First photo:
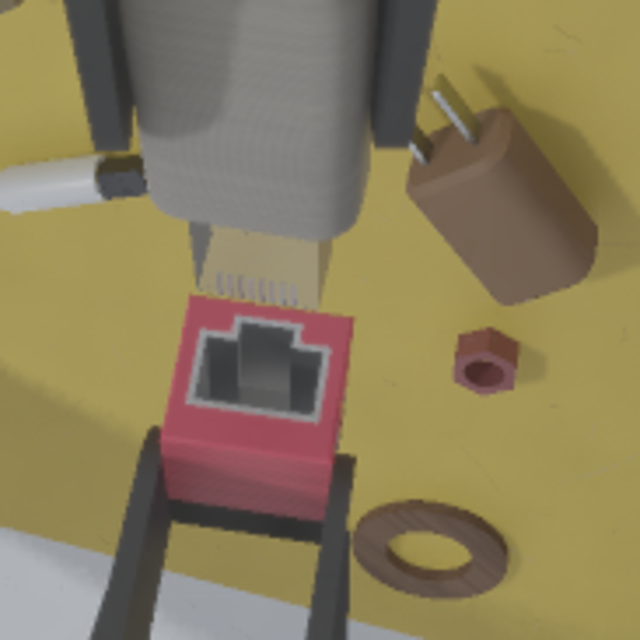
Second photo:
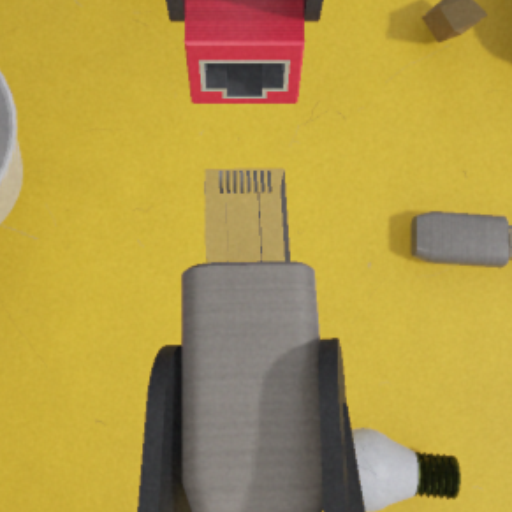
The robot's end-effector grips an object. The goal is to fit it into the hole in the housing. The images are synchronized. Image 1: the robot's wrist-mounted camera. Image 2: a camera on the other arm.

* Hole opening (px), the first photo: [258, 375]
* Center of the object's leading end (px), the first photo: [264, 272]
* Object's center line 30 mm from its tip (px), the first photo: [252, 61]
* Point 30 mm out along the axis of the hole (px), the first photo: [258, 216]
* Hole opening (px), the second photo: [244, 76]
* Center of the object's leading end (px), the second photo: [243, 176]
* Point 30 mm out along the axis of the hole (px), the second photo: [244, 259]
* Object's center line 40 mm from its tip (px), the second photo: [255, 463]
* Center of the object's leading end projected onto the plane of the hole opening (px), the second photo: [243, 85]
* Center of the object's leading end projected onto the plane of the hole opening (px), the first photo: [264, 352]

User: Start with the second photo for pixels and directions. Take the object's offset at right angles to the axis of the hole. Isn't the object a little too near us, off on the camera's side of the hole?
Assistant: No

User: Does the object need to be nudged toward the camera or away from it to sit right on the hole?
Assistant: Toward it

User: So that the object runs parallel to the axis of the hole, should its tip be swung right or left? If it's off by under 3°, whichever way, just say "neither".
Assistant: neither

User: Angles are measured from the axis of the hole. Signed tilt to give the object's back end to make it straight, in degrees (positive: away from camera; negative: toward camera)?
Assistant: -2°

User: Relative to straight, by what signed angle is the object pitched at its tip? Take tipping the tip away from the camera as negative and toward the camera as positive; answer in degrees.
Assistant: +2°

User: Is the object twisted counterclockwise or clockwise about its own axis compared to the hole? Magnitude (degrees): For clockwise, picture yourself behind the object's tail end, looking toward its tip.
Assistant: Clockwise, 3°

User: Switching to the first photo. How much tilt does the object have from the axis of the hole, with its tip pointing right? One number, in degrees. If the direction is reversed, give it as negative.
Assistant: 2

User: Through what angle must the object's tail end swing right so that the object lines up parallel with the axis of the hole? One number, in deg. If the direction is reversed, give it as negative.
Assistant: 2
